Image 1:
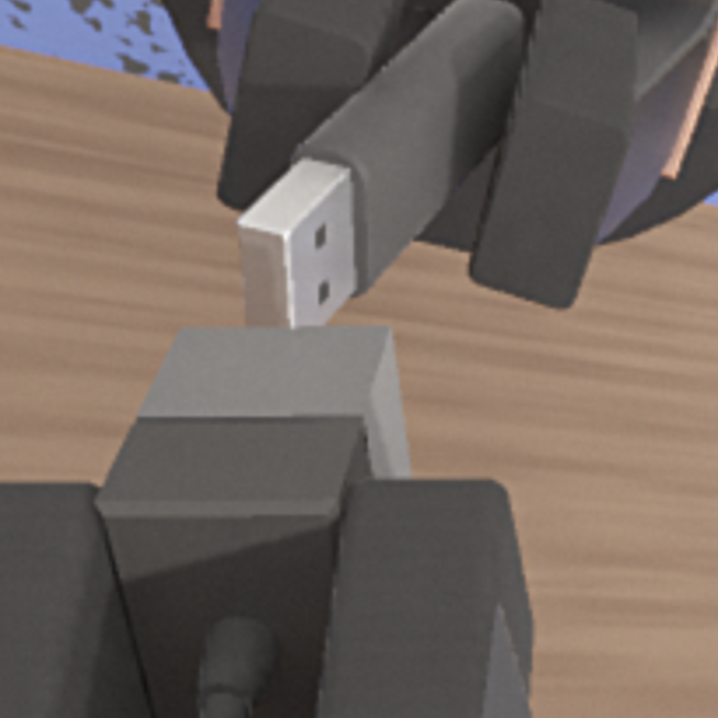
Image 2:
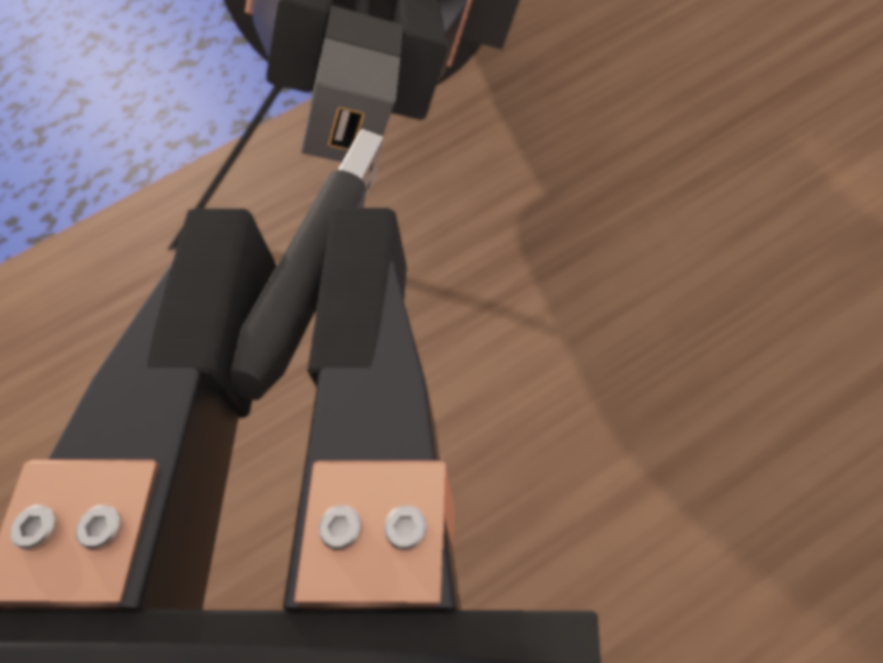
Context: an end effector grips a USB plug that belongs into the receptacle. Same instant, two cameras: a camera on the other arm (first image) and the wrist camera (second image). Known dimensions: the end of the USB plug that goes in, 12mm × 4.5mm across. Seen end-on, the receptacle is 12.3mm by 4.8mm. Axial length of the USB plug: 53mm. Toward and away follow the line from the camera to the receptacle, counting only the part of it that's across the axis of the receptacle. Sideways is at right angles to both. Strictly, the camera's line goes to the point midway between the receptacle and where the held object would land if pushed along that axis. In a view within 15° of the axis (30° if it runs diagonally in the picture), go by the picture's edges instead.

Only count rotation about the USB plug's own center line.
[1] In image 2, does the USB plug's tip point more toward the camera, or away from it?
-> away
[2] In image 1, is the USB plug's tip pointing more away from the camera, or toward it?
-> toward
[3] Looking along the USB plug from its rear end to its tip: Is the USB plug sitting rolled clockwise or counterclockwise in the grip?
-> clockwise
